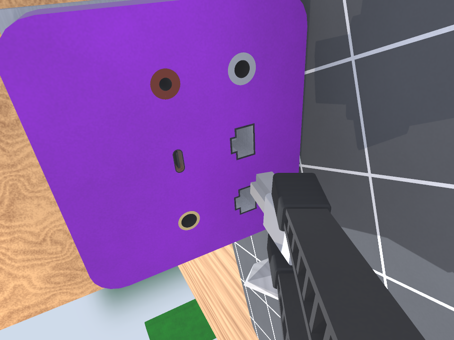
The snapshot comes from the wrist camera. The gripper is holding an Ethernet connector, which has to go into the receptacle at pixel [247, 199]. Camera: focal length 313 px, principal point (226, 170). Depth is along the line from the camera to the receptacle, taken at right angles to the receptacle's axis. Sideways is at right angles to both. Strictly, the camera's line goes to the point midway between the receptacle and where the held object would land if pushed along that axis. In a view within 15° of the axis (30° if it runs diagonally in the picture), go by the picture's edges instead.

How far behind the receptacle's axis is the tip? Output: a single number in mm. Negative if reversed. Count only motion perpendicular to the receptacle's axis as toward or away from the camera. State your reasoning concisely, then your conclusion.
Tip at (263, 185), receptacle at (247, 199)
Gap along the axis ≈ 9.1 mm
Pushed straight in, it lands at (251, 174)
Its miss has a component of 14.5 px toward the viewer
Scale that way ≈ 1.7 px/mm
Offset = 14.5 / 1.7 = 8.5 mm
=> -8.5

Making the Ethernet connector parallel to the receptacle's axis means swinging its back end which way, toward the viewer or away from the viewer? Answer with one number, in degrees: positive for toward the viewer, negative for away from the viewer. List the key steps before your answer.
If it were straight, the Ethernet connector would be seen about 45° from end-on
It's seen about 40° from end-on
Its back end leans 45 - 40 = 5° toward the viewer, so its tip points away from the viewer
=> -5

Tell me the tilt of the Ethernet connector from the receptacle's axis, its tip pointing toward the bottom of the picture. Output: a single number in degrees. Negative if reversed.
-7

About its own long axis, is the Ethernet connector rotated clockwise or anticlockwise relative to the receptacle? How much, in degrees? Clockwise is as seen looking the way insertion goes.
Clockwise, 4°

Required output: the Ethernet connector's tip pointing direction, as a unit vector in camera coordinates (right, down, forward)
[-0.30, -0.47, 0.83]

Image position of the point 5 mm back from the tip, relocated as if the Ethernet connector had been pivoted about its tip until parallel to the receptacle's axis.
(270, 191)

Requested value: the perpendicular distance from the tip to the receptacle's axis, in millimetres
12.1 mm
